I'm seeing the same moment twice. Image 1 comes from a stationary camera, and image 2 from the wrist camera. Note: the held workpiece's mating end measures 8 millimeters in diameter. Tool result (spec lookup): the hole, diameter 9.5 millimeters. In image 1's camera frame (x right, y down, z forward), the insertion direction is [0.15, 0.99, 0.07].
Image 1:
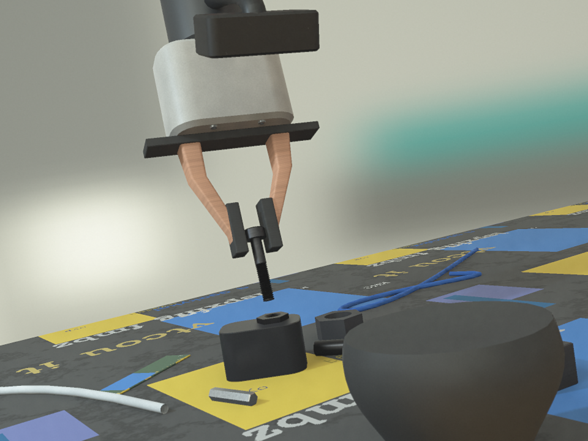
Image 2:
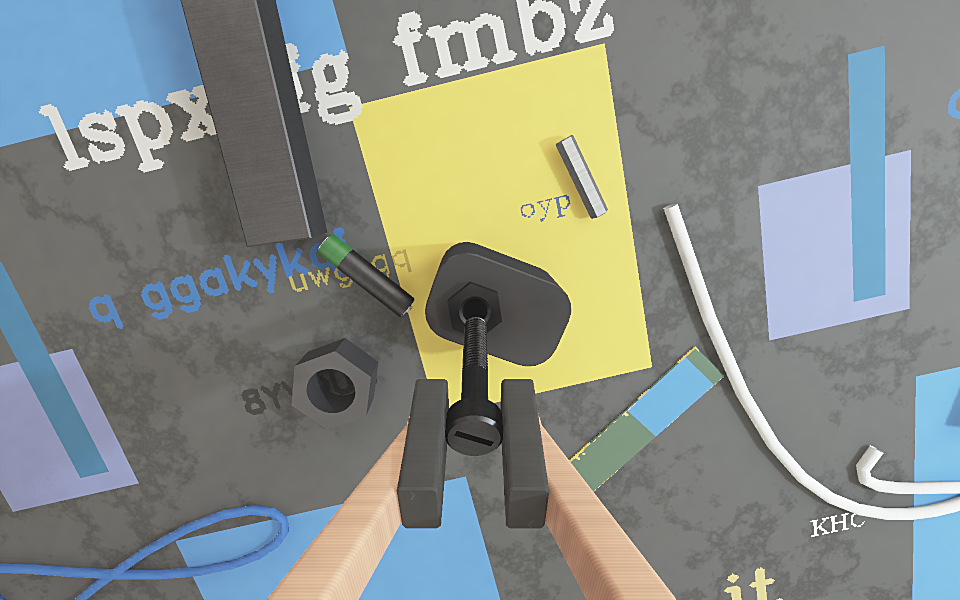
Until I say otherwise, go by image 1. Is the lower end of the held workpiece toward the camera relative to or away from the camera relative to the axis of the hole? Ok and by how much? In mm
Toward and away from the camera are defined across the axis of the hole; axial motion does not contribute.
Away, 2 mm
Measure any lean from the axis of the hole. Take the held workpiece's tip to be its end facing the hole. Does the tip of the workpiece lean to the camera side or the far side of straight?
It leans to the camera side, by 17.8°.
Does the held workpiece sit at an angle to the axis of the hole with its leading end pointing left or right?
Right
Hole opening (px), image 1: [272, 315]
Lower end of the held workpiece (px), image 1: [268, 300]
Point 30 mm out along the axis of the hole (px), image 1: [265, 270]
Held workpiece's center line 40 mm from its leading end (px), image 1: [256, 242]
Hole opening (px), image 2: [474, 311]
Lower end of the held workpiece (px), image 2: [475, 325]
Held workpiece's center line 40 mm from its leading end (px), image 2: [474, 410]
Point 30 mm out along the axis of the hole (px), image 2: [476, 338]
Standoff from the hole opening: 10 mm
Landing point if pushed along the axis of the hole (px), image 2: [475, 317]
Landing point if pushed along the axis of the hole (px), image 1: [271, 314]
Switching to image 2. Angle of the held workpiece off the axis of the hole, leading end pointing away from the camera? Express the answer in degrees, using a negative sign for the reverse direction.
-17.9
